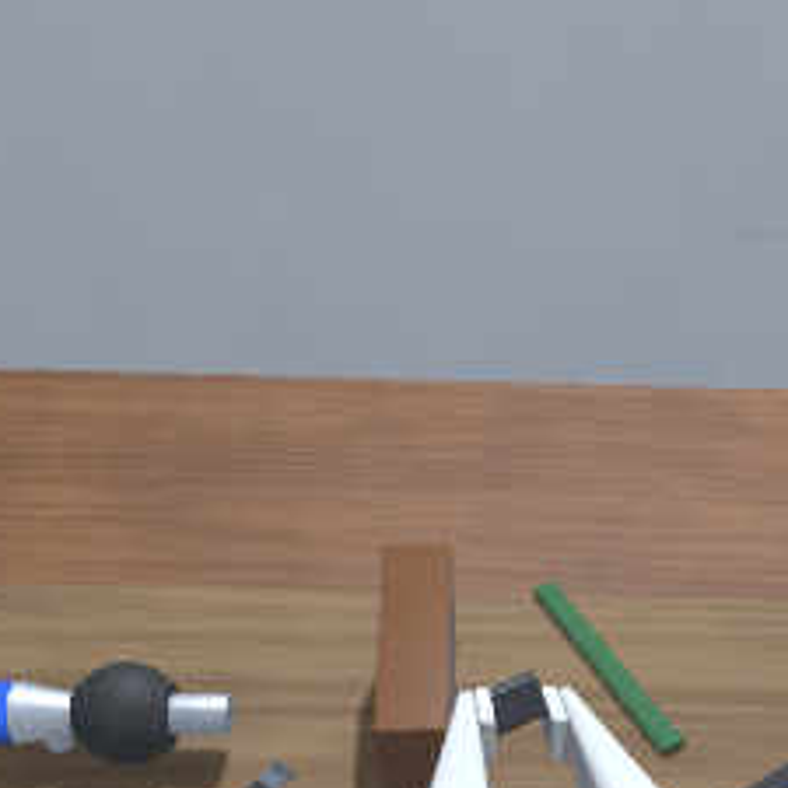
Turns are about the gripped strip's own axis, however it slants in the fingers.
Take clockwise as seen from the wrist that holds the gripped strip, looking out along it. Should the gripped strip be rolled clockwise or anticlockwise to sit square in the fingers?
Clockwise
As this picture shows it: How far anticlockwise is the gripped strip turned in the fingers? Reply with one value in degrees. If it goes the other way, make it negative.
+24
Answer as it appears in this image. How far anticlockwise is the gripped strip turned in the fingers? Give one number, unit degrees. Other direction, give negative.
+24
